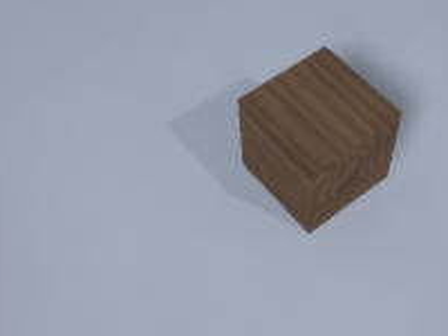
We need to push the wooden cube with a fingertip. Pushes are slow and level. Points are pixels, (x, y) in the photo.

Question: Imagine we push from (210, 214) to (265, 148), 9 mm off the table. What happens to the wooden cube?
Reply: It slides, and turns clockwise by about 20° (seen from above).
